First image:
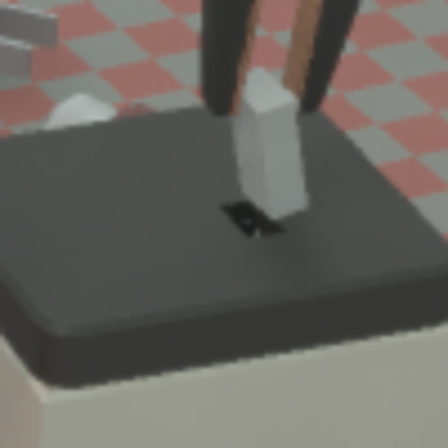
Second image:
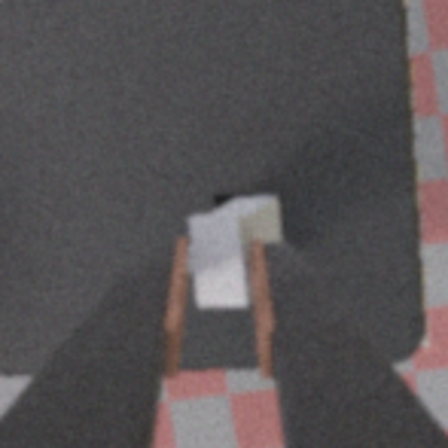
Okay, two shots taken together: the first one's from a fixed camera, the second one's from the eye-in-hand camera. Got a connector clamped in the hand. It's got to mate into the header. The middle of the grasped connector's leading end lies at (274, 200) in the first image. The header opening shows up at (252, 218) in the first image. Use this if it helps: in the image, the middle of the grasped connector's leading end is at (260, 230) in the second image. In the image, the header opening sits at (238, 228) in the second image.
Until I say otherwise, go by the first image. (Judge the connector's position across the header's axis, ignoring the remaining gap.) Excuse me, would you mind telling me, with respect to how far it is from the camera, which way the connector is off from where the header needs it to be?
Too far from the camera
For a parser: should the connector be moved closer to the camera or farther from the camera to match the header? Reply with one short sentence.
It should be moved closer to the camera.
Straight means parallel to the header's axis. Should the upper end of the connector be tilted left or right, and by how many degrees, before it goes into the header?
Right, 10.3 degrees
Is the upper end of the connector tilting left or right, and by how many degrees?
Left, 10.3 degrees
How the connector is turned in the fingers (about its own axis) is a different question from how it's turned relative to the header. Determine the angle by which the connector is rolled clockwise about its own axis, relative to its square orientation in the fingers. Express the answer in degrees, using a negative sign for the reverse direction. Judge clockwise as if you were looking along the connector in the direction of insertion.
-6.3
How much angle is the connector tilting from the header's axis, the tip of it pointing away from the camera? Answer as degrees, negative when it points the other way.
4.1
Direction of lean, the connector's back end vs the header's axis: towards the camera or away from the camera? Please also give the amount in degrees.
Towards, 4.1°
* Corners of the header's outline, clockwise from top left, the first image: (218, 205), (256, 199), (286, 232), (247, 238)
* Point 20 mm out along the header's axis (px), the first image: (262, 95)
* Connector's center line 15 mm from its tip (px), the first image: (262, 111)
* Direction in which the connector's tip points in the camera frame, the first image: [0.23, 0.85, 0.47]
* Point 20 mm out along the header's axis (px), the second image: (221, 264)
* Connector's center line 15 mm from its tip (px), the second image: (227, 255)
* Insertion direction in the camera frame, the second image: [0.13, -0.09, 0.99]
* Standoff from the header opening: 2 mm
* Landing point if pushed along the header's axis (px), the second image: (262, 226)
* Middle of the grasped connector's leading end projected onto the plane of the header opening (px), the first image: (273, 215)
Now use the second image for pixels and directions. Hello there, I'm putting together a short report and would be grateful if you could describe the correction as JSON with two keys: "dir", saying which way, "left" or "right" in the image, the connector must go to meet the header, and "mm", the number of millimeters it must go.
{"dir": "left", "mm": 3}
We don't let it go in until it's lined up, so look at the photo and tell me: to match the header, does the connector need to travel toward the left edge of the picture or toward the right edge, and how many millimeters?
Toward the left edge, 3 mm
